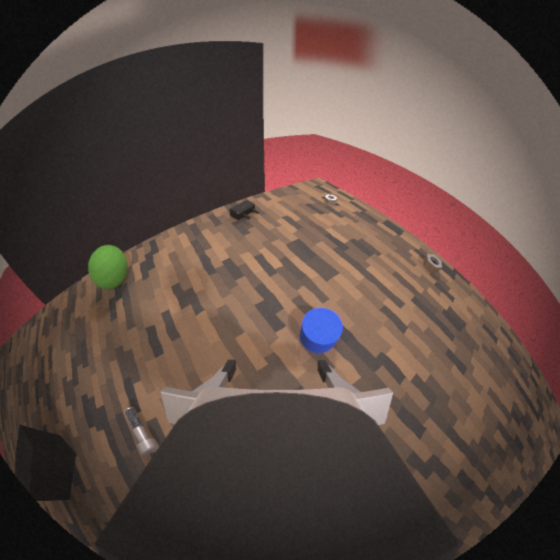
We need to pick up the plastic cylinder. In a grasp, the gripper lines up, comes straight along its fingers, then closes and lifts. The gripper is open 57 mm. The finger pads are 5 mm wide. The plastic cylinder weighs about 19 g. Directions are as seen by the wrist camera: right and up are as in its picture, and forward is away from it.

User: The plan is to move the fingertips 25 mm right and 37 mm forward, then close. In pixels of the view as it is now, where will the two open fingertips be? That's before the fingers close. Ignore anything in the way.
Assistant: (272, 349) and (337, 347)

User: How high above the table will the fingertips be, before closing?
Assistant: 5 mm

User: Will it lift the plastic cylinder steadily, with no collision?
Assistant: No.

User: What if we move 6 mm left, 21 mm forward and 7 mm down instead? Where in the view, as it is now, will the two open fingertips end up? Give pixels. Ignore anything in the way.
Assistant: (235, 362) and (305, 363)

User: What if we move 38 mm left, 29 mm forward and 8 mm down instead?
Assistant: (201, 356) and (265, 360)
